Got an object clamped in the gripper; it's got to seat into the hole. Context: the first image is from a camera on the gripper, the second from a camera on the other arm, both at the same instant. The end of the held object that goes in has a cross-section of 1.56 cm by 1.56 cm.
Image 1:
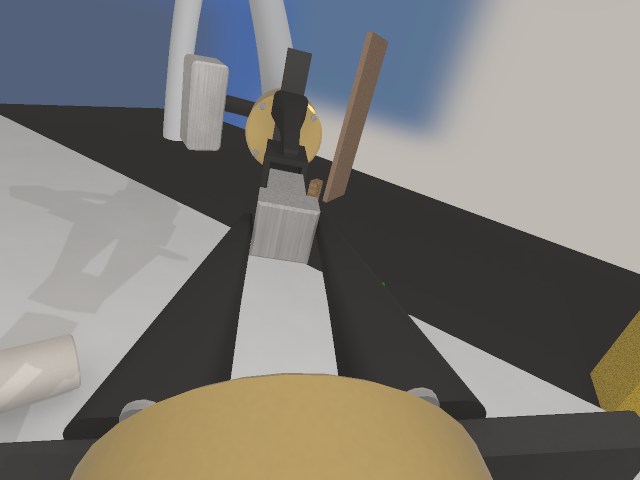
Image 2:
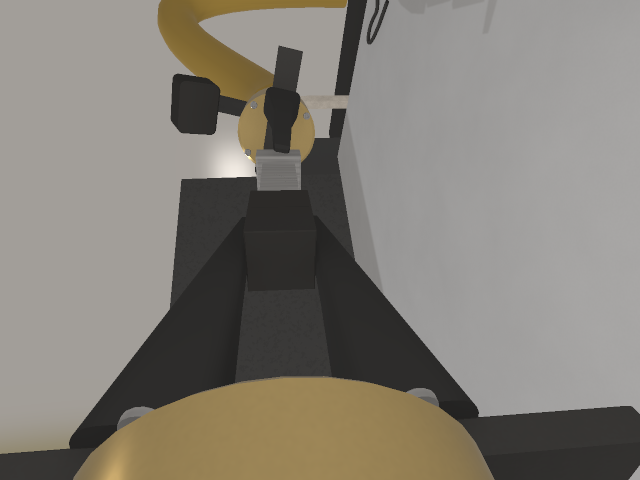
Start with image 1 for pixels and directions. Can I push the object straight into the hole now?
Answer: Yes. It's lined up and straight, so push it straight in.
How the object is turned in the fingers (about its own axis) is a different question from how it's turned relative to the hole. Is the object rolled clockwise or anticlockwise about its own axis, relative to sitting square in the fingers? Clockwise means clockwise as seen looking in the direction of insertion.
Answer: clockwise
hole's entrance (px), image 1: [283, 179]
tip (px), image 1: [283, 187]
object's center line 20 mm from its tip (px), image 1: [283, 203]
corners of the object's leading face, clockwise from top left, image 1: [269, 168], [303, 174], [296, 205], [264, 199]
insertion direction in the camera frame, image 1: [-0.09, -0.48, 0.87]
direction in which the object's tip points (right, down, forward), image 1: [-0.08, -0.48, 0.87]
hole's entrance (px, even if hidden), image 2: [279, 216]
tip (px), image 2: [279, 205]
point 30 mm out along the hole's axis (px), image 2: [279, 189]
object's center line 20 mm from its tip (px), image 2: [279, 188]
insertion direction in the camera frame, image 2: [0.10, 0.47, -0.88]
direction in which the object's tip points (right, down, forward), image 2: [0.10, 0.48, -0.87]
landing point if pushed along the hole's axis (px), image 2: [279, 216]
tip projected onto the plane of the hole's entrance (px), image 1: [283, 179]
